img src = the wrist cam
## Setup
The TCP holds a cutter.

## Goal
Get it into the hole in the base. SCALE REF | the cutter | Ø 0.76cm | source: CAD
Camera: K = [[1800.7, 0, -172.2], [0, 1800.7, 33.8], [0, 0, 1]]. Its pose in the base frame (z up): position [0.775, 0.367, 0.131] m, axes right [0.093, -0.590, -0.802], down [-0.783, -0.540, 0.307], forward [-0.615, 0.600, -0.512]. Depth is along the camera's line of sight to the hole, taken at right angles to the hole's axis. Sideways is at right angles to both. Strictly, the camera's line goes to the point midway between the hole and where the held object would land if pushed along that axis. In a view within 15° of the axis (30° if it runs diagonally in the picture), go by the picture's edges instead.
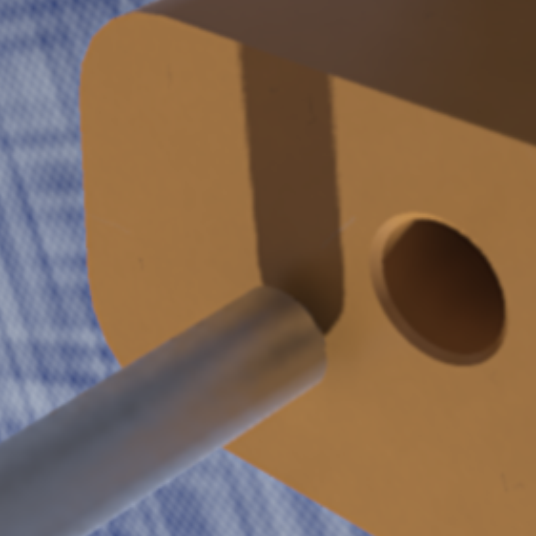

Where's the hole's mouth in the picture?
[436, 289]

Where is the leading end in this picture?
[291, 331]

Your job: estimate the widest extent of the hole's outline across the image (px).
153 px

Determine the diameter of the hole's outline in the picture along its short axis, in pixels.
103 px

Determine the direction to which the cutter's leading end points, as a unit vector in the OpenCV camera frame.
[0.81, -0.36, 0.46]

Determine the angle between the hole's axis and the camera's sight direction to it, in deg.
46°

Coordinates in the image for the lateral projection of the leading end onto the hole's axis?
[423, 297]

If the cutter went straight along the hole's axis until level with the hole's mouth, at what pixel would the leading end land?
[303, 324]

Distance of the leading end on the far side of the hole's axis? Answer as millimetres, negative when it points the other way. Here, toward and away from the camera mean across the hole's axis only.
13

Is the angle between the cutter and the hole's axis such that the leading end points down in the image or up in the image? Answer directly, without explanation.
Up

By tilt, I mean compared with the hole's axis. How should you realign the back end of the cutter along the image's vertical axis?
Tilt it up

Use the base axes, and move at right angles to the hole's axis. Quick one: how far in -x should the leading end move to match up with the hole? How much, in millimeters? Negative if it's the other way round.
-10

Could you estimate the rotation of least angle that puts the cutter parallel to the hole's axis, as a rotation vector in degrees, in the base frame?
[0, 4, 0]

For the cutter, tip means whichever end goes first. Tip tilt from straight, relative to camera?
4° toward the camera.

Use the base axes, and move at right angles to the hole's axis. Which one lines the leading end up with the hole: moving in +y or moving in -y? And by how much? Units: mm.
-y, 8 mm

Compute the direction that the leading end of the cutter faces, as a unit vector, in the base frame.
[0.08, 0.00, -1.00]

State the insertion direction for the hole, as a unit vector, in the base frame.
[0.00, 0.00, -1.00]
